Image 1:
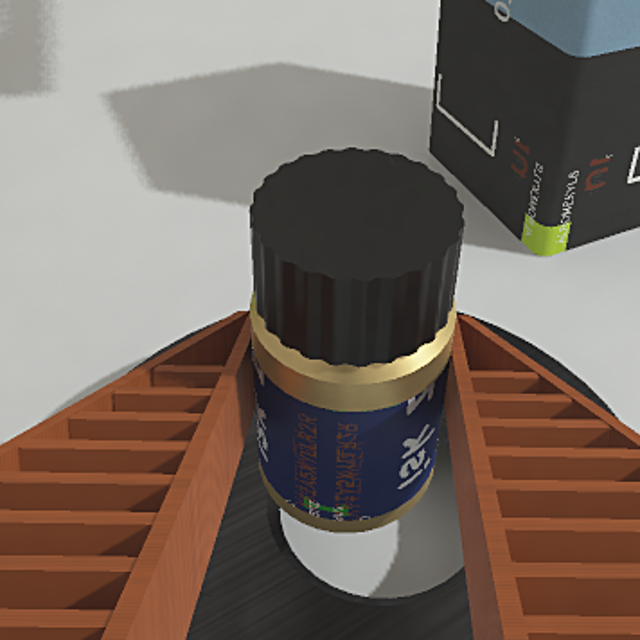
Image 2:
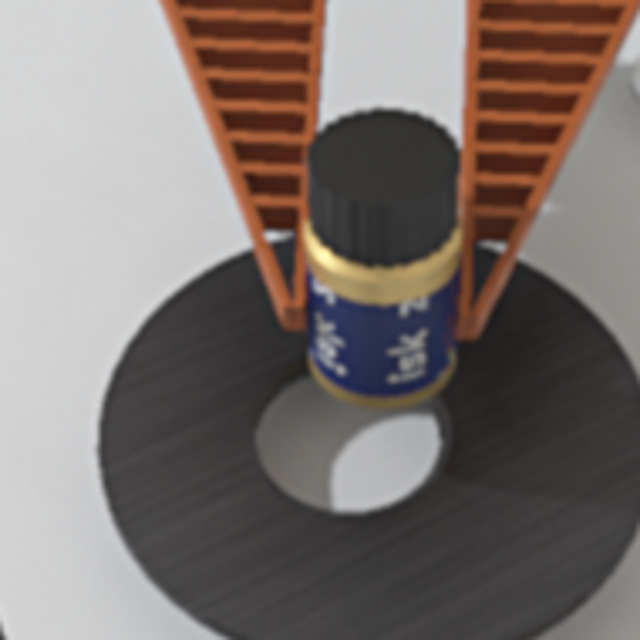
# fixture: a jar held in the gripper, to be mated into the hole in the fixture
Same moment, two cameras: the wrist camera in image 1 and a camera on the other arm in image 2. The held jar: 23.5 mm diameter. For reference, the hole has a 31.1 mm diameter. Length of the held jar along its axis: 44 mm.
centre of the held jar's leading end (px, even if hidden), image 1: (347, 461)
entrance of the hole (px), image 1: (384, 493)
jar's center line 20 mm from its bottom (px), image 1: (351, 362)
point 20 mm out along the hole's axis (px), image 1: (389, 402)
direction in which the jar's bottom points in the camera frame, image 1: [-0.07, 0.79, 0.61]
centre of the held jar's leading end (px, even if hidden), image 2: (382, 363)
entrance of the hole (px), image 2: (347, 430)
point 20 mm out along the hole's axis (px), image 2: (348, 353)
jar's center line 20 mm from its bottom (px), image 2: (382, 275)
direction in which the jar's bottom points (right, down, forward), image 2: [0.04, 0.68, 0.73]
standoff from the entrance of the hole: 12.6 mm
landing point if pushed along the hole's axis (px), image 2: (380, 411)
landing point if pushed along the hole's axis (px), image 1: (346, 517)

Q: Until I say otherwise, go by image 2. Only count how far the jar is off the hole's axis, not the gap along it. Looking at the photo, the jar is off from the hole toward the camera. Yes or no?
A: No

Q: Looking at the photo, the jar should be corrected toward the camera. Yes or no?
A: Yes

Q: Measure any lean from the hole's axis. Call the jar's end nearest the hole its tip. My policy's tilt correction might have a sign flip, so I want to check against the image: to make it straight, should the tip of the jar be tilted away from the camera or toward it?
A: The tip should be tilted away from the camera.

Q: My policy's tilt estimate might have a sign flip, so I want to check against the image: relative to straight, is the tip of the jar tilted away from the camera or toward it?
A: The tip is tilted toward the camera.

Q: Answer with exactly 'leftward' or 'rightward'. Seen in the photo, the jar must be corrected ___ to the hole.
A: leftward

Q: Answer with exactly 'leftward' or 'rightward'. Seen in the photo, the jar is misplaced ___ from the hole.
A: rightward

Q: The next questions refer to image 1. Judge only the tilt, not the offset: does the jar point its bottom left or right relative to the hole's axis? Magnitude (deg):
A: 1 deg left

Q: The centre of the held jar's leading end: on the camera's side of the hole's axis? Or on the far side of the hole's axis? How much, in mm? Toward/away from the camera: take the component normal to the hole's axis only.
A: 4.3 mm to the camera's side

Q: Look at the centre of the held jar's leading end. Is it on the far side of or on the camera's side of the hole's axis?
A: camera's side
